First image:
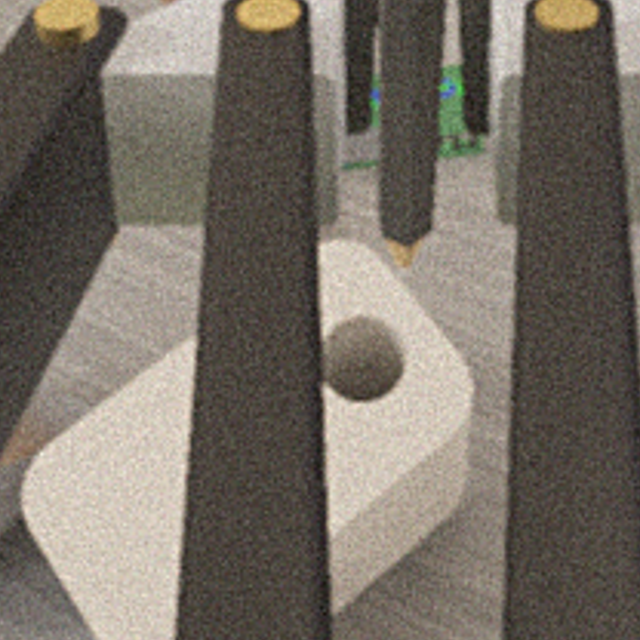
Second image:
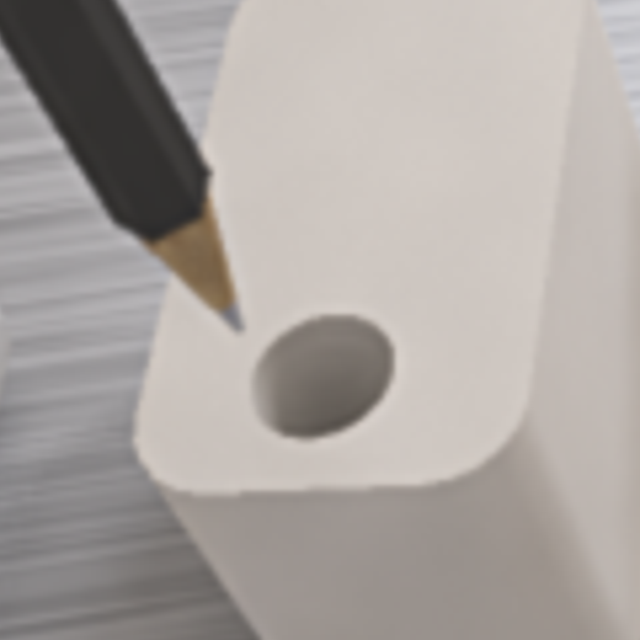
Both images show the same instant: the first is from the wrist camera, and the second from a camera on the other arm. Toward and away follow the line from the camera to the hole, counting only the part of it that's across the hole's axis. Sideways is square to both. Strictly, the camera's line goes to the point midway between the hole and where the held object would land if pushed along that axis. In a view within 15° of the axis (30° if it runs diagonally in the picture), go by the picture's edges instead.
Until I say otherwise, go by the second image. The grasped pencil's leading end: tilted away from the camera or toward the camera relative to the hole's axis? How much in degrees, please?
away, 2.8 deg
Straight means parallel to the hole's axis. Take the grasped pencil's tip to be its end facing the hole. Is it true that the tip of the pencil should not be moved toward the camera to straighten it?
No
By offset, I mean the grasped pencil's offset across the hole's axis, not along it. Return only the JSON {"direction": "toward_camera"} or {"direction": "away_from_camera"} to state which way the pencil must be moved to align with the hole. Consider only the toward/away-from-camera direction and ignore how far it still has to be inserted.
{"direction": "away_from_camera"}
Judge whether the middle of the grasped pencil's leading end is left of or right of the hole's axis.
left
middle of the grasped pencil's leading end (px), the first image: (403, 274)
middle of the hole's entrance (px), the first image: (362, 358)
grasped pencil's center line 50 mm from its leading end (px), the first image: (409, 99)
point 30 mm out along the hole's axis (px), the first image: (357, 283)
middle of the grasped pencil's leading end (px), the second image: (240, 329)
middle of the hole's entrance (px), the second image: (321, 375)
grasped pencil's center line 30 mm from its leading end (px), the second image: (97, 87)
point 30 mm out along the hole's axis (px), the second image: (199, 150)
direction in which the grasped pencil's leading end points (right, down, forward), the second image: [0.31, 0.51, 0.80]
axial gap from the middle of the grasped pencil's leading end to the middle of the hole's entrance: 18.2 mm
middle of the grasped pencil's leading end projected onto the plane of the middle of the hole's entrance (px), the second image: (313, 457)
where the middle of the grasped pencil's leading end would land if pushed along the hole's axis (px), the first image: (404, 320)
